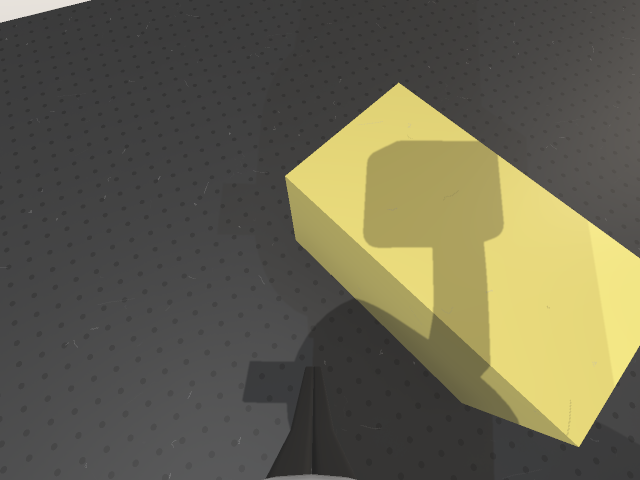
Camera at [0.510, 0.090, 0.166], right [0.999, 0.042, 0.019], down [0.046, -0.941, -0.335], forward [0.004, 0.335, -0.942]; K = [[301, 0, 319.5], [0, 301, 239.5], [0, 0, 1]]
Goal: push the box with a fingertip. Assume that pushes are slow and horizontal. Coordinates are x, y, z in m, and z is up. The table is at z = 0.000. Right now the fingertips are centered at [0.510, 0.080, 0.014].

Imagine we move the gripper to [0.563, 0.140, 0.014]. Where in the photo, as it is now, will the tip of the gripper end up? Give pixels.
[418, 253]

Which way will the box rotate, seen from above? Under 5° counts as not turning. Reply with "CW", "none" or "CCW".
CW
